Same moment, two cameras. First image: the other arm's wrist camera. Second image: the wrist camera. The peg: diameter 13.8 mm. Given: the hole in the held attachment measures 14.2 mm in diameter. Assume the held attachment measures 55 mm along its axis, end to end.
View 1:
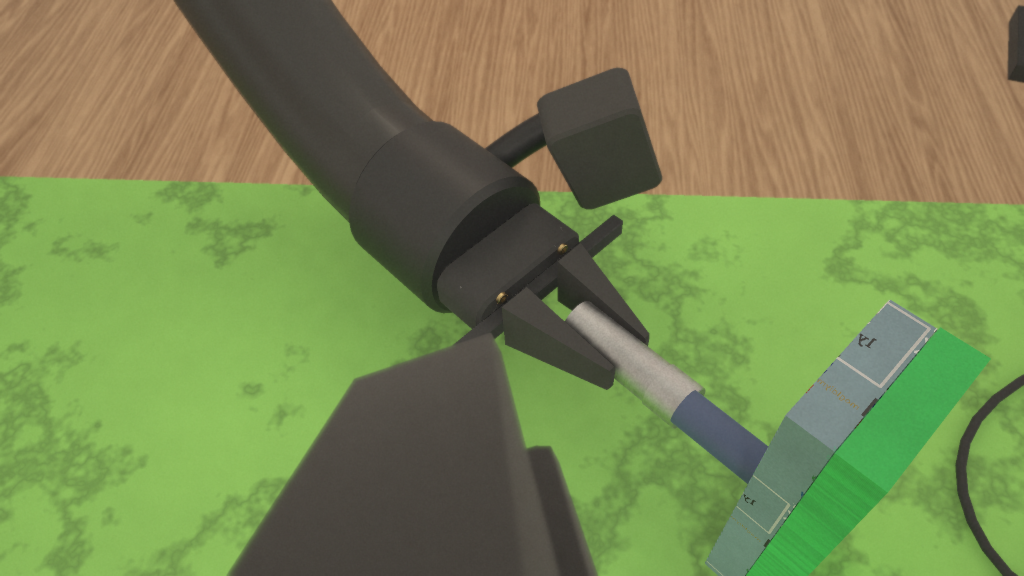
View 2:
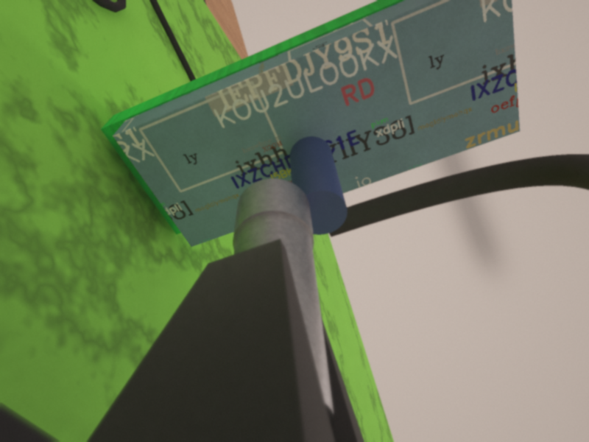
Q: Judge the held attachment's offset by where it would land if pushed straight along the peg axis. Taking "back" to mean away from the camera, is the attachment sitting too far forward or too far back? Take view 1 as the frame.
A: too far back

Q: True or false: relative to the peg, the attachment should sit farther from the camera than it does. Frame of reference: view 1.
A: False
